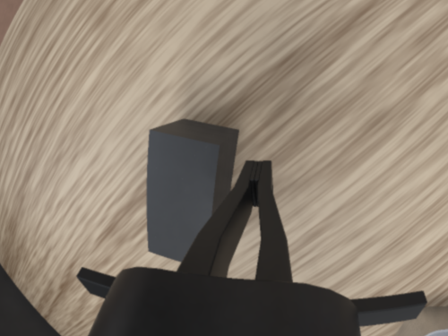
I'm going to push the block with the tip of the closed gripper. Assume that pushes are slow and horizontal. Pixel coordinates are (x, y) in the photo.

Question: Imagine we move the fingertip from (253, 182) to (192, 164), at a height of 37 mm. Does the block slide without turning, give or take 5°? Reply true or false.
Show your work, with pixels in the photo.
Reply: In the photo, it goes mostly left.
The center of mass is at (192, 190). Projected to the push's height, it's at (187, 195).
The push's line passes above the center of mass.
Pushing left, above the center of mass, turns it counterclockwise.
Answer: false
